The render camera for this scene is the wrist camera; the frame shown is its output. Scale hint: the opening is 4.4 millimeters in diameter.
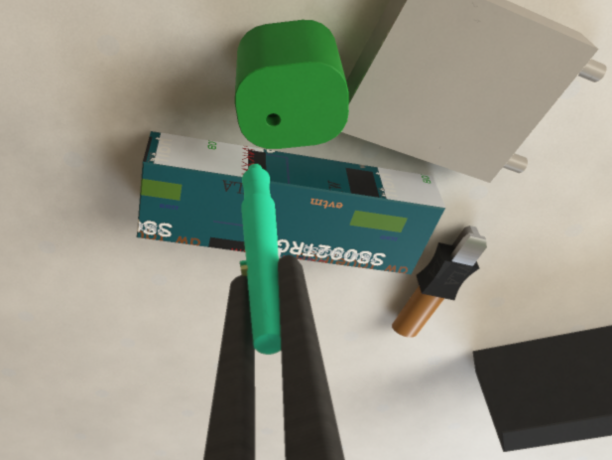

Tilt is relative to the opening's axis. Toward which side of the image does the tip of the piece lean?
Left

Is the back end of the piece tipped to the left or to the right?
right

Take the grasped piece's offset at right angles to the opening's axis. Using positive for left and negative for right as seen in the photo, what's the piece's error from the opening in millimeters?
+5.6 mm

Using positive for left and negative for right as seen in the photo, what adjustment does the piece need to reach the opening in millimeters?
-5.6 mm

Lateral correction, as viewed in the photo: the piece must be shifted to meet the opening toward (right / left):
Right

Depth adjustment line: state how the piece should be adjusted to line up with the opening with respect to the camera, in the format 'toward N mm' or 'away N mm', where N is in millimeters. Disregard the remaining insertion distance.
toward 3.6 mm

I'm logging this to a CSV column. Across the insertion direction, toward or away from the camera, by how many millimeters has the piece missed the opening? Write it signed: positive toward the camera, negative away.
-3.6

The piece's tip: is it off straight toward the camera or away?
Away, by 3.5°.

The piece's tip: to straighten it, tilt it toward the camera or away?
Toward, by 3.5°.
